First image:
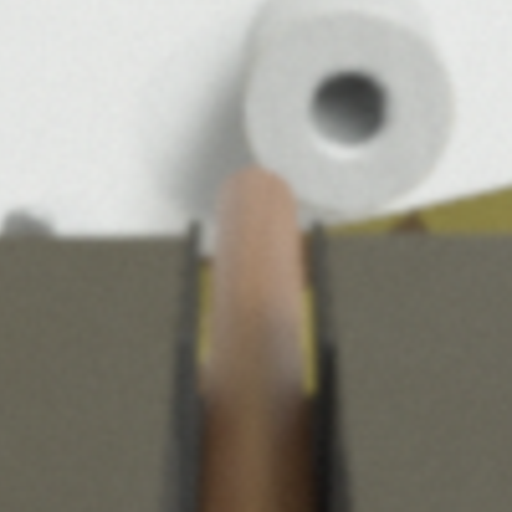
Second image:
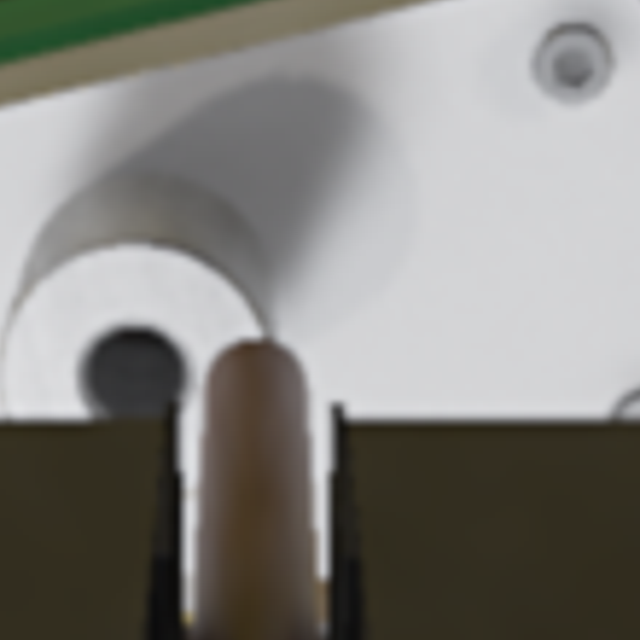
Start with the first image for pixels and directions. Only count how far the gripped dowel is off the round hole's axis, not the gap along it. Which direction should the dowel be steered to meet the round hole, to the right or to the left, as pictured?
It should be steered to the right.
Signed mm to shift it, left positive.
-7.0 mm
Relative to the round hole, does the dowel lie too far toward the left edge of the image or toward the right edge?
It lies too far toward the left edge.
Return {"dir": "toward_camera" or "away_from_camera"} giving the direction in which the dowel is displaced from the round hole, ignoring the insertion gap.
{"dir": "away_from_camera"}
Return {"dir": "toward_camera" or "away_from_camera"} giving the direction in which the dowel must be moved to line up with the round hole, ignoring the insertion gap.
{"dir": "toward_camera"}
